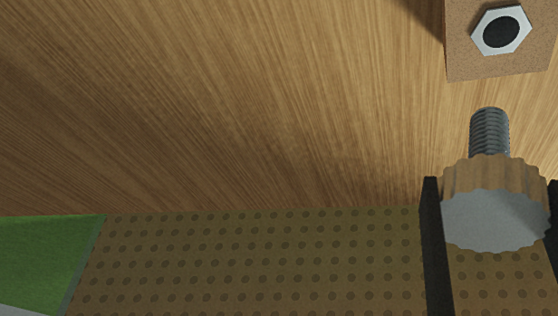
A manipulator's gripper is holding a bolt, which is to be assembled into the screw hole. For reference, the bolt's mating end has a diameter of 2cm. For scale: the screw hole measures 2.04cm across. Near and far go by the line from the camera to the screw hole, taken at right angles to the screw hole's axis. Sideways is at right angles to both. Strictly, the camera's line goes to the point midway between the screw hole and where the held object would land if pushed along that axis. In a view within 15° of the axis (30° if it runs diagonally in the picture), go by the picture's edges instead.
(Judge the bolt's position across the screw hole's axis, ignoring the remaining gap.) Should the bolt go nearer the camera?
Yes
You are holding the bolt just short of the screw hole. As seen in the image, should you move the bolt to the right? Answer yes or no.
Yes
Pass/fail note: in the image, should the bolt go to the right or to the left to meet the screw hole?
To the right
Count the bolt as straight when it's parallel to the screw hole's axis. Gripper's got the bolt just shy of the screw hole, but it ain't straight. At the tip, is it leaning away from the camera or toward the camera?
Away
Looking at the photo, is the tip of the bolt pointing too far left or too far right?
It's pointing too far right.
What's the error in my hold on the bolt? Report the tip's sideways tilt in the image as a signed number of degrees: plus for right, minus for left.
6°
